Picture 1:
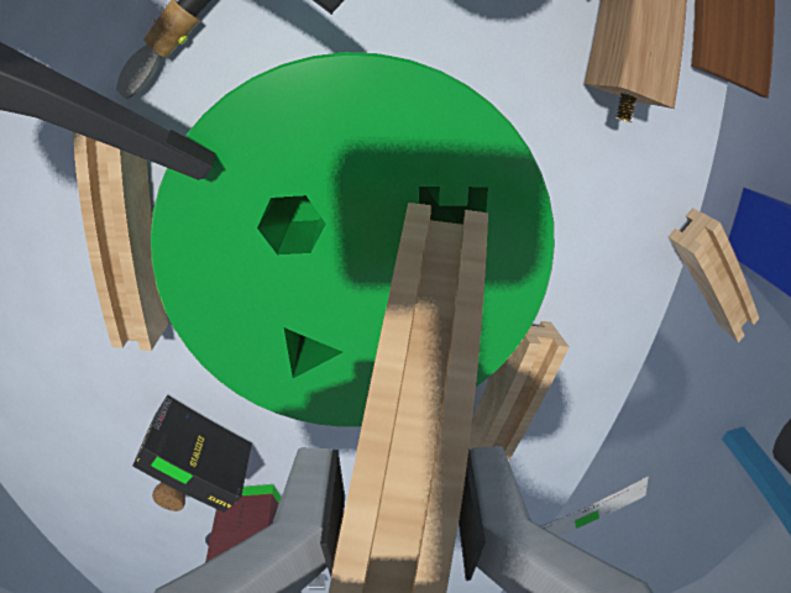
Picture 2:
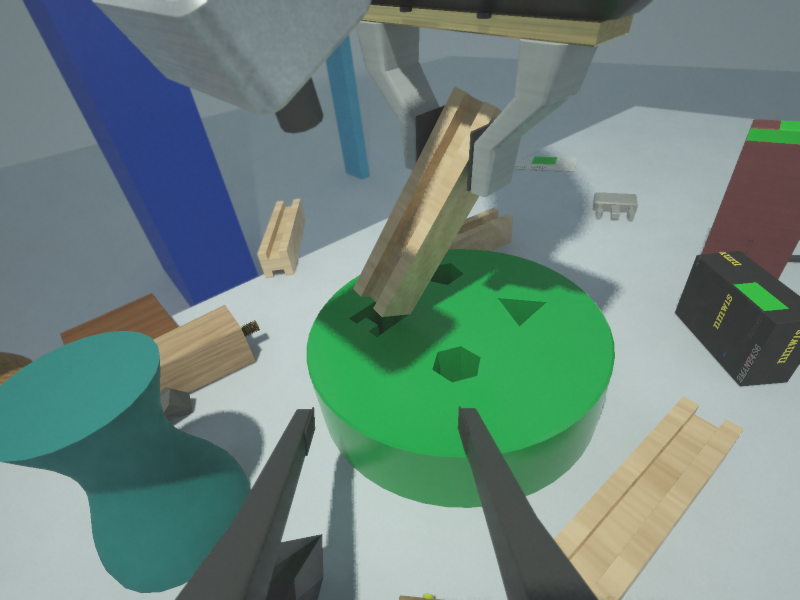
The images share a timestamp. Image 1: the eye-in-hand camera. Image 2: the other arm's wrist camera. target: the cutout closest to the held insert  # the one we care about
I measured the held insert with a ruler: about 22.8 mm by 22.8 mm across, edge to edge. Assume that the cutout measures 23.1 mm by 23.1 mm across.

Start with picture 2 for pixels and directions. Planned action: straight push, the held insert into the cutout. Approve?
No. Tilt the held insert's tail end 33.8 degrees to the left and 6.9 degrees nearer to the camera, pivoting on its tip. Move the held insert 3 mm to the left and 4 mm further from the camera. Then push it straight in.
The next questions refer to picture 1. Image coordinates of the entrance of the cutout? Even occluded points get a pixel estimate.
(452, 220)
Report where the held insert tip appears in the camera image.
(445, 233)
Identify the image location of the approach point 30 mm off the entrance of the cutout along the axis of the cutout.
(477, 255)
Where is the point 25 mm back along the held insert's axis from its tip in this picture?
(435, 304)
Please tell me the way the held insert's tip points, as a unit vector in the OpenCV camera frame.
[0.17, -0.85, 0.49]
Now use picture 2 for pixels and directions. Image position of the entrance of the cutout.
(378, 316)
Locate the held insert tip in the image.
(382, 301)
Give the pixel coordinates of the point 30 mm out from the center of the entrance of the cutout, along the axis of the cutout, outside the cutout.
(370, 268)
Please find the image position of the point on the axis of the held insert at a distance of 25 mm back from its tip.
(404, 260)
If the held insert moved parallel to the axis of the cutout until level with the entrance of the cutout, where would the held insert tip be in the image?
(385, 320)
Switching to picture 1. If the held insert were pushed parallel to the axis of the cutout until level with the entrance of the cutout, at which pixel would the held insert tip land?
(437, 220)
